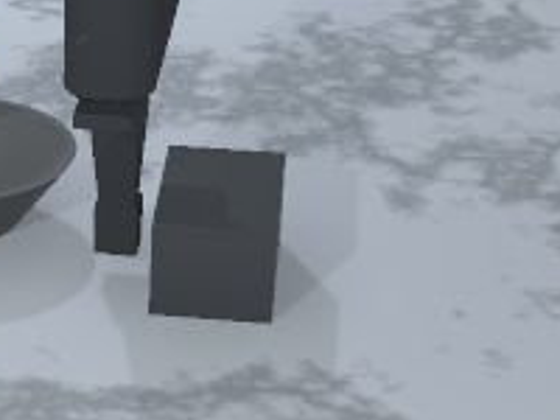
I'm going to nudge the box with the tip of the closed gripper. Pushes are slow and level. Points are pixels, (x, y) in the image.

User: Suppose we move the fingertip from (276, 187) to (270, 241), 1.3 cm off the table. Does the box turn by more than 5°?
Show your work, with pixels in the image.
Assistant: In the image, it goes mostly down.
The center of mass is at (218, 231). Projected to the push's height, it's at (217, 248).
The push's line passes right of the center of mass.
Pushing down, right of the center of mass, turns it clockwise.
Answer: Yes.
